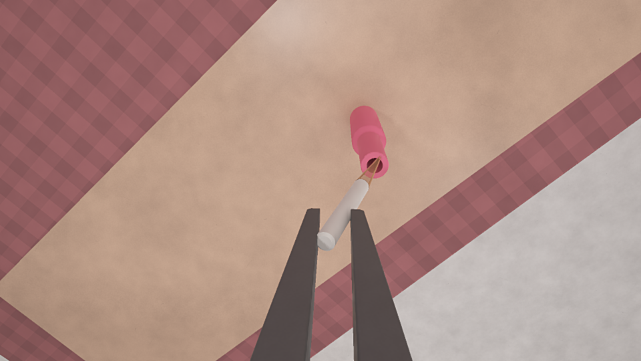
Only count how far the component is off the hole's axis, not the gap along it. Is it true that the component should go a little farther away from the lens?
Yes
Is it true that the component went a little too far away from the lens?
No
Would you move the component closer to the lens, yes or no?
No
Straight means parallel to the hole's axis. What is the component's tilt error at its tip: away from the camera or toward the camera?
The tip is off by 5° away from the camera.
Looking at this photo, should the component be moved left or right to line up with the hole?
It should be moved left.
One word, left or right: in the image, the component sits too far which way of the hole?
right
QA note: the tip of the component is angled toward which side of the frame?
Right
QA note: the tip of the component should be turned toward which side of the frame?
Left
